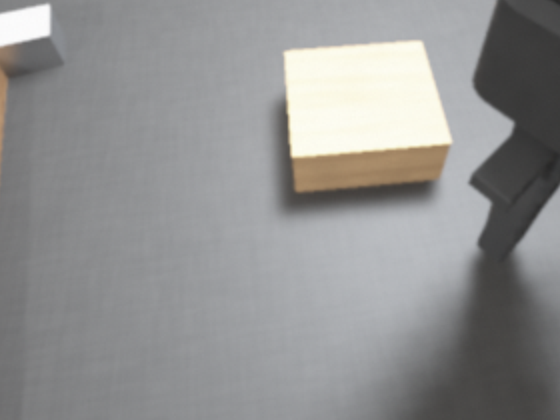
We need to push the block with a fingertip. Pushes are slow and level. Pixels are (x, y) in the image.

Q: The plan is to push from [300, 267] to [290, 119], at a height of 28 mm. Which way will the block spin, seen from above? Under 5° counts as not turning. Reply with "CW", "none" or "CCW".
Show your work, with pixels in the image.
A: In the image, it goes mostly up.
The center of mass is at [360, 113]. Projected to the push's height, it's at [361, 99].
The push's line passes left of the center of mass.
Pushing up, left of the center of mass, turns it clockwise.
Answer: CW
